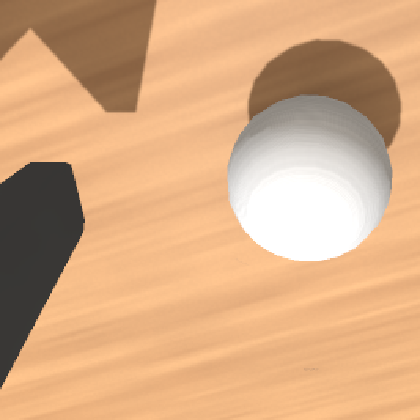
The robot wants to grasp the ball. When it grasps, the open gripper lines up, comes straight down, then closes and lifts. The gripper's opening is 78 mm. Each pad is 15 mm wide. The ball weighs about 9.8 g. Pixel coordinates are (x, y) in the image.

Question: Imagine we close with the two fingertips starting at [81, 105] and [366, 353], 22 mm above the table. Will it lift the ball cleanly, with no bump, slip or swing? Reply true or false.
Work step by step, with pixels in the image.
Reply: Way in: clear.
The fingers overlap it by 6 mm from their tips.
They meet a corner or a slope.
That's too steep for friction to hold.
Answer: false
